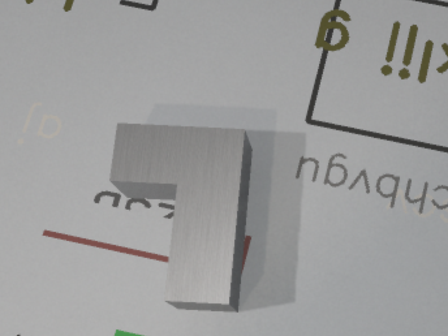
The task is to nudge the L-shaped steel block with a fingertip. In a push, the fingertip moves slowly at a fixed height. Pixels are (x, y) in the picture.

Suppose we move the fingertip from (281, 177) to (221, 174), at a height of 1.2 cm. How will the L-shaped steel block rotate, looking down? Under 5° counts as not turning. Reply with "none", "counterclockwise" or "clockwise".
counterclockwise
